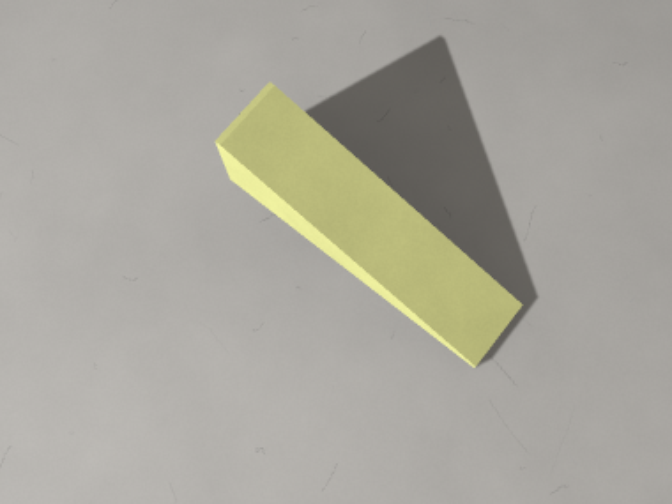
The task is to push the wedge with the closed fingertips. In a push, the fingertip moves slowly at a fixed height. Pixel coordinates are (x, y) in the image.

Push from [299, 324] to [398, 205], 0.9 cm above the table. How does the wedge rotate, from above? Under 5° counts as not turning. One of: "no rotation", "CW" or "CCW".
CCW
